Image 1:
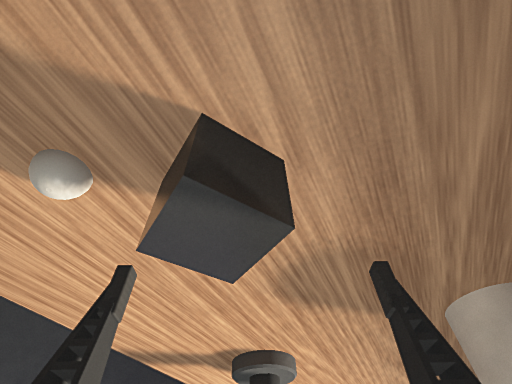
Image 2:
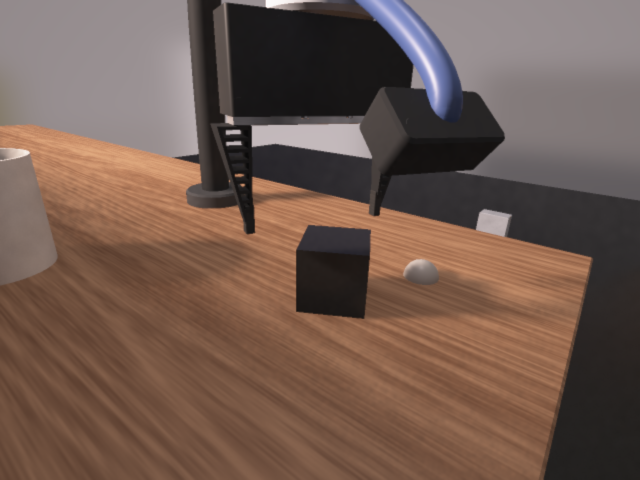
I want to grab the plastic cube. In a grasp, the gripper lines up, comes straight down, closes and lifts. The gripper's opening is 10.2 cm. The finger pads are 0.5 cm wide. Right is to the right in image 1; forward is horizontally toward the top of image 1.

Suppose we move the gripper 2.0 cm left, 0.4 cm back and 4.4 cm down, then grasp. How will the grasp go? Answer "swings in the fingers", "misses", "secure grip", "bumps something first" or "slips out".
secure grip

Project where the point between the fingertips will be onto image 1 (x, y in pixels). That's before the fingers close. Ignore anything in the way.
(217, 204)

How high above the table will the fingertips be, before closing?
3.0 cm

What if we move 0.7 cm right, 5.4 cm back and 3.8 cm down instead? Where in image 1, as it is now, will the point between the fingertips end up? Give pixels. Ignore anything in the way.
(264, 267)

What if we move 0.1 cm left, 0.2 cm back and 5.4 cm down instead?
(250, 192)

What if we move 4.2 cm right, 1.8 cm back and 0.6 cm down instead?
(337, 277)

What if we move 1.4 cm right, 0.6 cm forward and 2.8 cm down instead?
(280, 212)

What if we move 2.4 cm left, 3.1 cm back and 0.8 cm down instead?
(208, 289)

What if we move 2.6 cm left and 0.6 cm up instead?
(191, 280)
